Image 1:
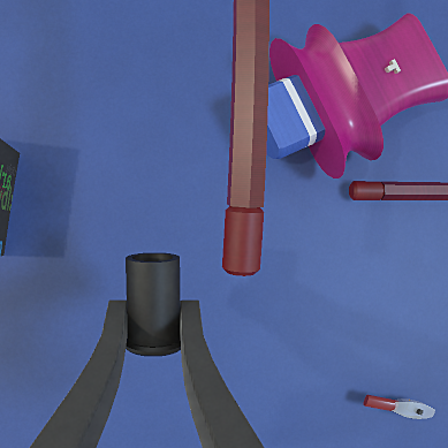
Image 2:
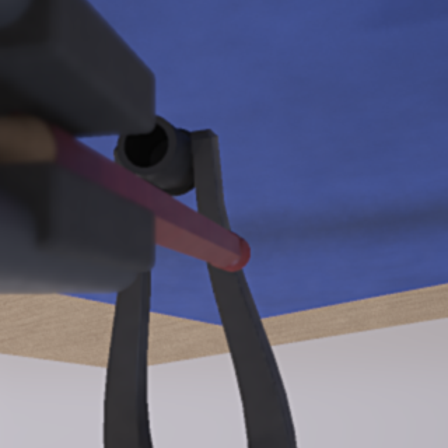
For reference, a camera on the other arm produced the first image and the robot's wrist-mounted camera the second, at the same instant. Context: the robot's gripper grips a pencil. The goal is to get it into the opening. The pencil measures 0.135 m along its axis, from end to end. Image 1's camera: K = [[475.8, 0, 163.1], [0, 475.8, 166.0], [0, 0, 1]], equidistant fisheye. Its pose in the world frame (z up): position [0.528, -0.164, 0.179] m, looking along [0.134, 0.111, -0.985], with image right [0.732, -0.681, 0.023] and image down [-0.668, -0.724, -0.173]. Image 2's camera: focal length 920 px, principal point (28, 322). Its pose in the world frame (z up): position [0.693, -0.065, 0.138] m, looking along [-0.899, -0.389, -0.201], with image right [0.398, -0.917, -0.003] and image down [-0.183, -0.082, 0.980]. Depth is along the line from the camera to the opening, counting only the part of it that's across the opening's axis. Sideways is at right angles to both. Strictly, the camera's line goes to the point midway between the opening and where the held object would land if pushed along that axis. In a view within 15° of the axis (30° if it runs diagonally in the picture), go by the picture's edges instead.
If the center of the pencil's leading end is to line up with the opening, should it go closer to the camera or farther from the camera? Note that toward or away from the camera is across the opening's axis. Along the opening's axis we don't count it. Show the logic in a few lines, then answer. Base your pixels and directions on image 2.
Image 2: leading end at (232, 253), opening at (146, 144)
Image 1: leading end at (240, 272), opening at (152, 257)
Let g be the gap along the axis, d the offset away from image 2's camera, and s the offset downward in image 2
s ≈ 11.4 mm
In image 2 it looks -28.0 mm out along the axis: 0.35 g + 0.93 d - 0.07 s = -28.0
In image 1 it looks -3.6 mm out along the axis: 0.98 g + 0.11 d - 0.15 s = -3.6
Solving: g = 1.4 mm, d = -29.8 mm
Final answer: farther
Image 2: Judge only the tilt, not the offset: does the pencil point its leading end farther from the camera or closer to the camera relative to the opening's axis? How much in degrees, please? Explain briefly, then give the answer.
If it were straight, the pencil would be seen about 13° from end-on
It's seen about 9° from end-on
Its tail end leans 13 - 9 = 4° closer to the camera, so its leading end points farther from the camera
Final answer: 4° farther
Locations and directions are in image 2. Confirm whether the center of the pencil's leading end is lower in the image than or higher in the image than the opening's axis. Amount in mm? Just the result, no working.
11.4 mm lower
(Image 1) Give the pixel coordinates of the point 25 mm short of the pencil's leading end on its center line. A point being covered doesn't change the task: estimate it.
(247, 147)
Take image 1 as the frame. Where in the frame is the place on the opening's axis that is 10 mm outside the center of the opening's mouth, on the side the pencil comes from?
(152, 218)
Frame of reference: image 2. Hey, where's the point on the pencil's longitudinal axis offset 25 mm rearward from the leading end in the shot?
(212, 244)
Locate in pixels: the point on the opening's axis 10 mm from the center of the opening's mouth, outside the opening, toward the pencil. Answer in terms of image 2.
(132, 135)
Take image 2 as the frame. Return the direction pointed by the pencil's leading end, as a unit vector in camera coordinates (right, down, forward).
[0.36, 0.00, 0.93]
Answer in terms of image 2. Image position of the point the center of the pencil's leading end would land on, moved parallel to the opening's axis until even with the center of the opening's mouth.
(234, 254)
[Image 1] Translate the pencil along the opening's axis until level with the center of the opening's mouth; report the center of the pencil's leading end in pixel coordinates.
(240, 279)
